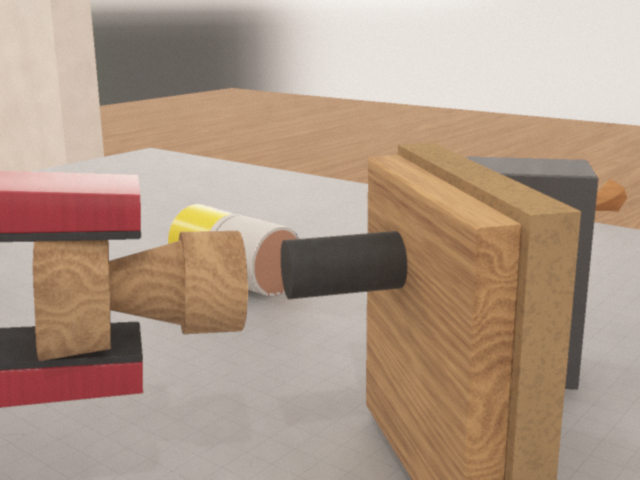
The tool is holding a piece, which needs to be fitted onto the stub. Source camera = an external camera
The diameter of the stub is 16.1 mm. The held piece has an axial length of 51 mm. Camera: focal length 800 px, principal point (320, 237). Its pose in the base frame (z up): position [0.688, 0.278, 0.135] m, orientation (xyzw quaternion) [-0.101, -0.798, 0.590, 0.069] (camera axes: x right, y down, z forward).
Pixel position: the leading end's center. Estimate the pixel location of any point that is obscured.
(239, 280)
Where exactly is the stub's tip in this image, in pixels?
(286, 269)
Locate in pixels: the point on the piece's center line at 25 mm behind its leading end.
(144, 284)
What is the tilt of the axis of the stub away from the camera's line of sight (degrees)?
79
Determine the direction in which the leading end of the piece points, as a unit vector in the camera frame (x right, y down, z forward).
[0.97, -0.02, 0.25]
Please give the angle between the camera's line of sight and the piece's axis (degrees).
81
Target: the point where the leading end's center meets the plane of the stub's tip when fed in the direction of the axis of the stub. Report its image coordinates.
(284, 276)
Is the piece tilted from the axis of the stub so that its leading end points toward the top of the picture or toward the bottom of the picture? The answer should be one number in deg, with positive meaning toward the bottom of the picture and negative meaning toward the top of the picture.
3
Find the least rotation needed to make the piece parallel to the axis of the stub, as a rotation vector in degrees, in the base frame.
[0, 3, 0]
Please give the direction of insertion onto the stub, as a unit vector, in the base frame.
[-1.00, 0.00, 0.00]
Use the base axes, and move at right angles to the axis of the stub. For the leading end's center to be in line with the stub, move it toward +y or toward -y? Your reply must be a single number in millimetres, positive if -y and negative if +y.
-2
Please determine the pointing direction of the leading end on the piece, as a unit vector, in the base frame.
[-1.00, 0.00, -0.06]
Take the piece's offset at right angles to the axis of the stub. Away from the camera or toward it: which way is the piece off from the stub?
away
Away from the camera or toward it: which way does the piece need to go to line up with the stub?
toward
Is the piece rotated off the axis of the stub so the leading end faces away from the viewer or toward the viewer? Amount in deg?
1 deg away
